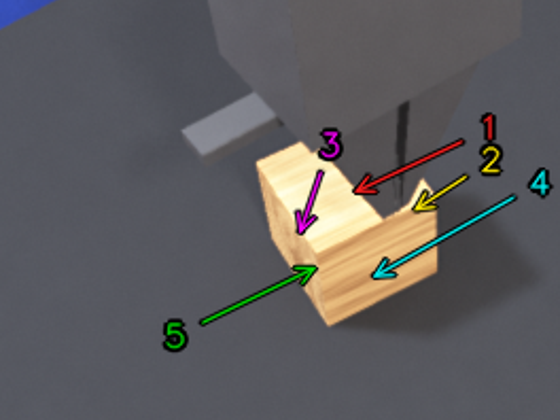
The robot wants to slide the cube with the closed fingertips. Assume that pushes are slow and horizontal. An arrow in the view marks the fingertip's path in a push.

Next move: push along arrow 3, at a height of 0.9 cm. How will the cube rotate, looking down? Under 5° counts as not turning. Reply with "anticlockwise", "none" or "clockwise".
anticlockwise
